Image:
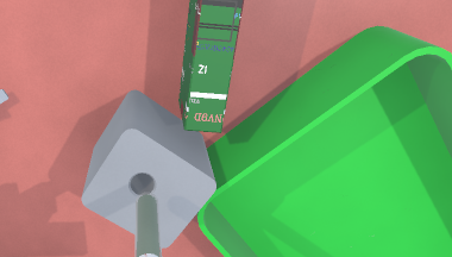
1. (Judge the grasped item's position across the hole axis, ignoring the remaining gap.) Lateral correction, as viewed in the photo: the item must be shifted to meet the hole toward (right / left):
Left
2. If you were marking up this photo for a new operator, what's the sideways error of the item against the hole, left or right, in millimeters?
Right, 2 mm
